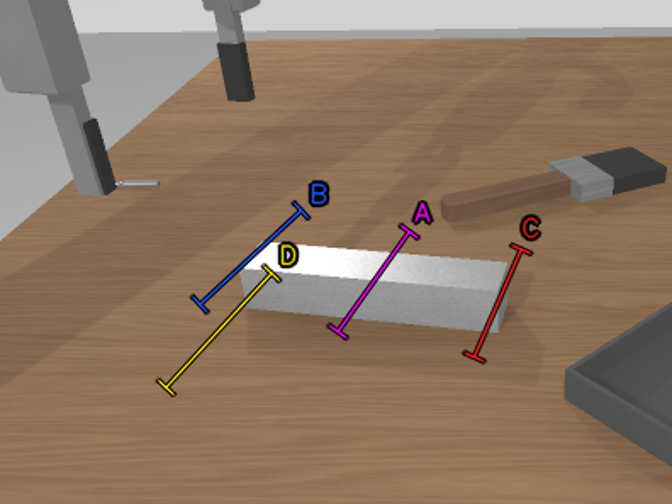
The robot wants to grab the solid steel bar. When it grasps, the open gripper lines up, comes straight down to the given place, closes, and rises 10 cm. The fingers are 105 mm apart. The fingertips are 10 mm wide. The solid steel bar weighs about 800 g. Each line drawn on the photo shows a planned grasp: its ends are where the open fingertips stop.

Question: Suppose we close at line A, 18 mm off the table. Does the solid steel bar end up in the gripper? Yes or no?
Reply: Yes
